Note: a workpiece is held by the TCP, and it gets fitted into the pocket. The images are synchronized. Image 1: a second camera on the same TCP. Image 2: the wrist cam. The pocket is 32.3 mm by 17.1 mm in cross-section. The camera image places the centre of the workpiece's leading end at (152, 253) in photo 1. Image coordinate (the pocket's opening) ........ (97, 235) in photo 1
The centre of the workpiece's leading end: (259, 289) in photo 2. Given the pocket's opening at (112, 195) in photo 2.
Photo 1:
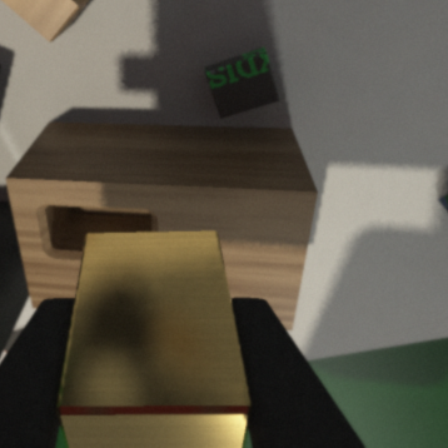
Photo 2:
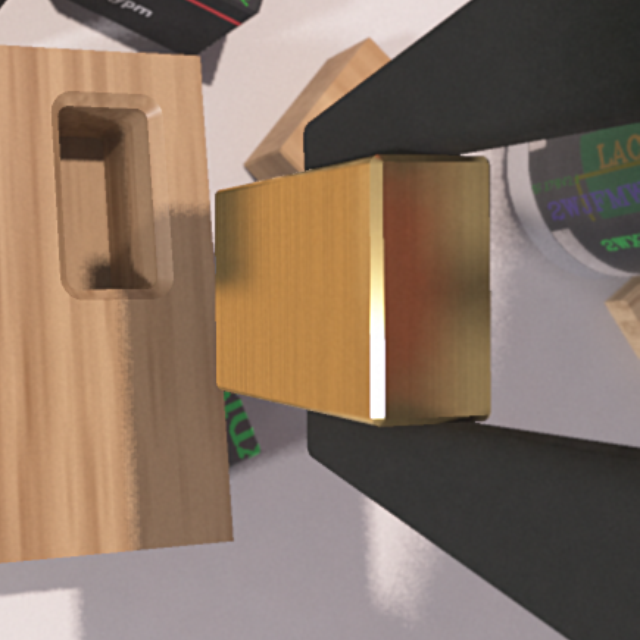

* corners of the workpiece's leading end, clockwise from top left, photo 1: (89, 233), (214, 231), (211, 271), (95, 273)
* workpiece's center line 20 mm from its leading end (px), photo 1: (153, 327)
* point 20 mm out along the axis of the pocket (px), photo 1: (80, 284)
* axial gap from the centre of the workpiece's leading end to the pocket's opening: 21.2 mm
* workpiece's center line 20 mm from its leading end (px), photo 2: (335, 289)
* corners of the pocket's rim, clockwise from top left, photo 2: (61, 101), (152, 105), (163, 287), (71, 288)
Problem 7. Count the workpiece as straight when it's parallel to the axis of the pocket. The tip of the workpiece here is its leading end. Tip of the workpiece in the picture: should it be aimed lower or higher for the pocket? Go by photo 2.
lower
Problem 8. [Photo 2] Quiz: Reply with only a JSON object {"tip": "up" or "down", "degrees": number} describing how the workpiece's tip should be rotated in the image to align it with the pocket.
{"tip": "down", "degrees": 5}
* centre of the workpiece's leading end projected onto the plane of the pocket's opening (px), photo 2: (188, 303)
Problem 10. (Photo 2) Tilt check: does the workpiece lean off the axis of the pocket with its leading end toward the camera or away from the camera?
away
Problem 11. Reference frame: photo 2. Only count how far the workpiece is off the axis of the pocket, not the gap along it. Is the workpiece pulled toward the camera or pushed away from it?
pushed
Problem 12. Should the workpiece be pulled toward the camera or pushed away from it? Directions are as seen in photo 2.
pulled
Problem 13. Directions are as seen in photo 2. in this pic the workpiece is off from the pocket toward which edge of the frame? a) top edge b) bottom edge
b
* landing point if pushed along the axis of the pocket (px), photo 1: (160, 201)
